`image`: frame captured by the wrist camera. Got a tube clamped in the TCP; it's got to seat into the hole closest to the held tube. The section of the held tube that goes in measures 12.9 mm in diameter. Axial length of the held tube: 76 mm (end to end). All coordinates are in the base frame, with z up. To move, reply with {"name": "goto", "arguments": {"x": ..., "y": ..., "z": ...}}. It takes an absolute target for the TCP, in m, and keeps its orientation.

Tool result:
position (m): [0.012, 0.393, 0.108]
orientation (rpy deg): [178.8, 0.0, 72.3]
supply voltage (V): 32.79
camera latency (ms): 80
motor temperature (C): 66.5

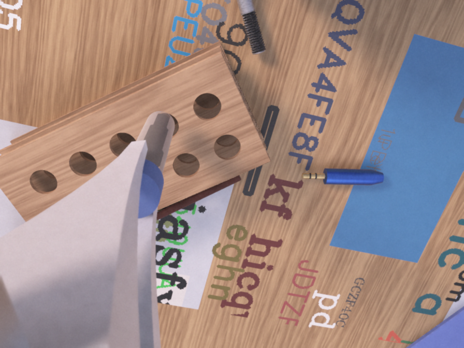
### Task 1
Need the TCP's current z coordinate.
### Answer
0.108

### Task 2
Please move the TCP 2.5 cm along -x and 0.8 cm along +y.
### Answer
{"name": "goto", "arguments": {"x": -0.013, "y": 0.401, "z": 0.108}}
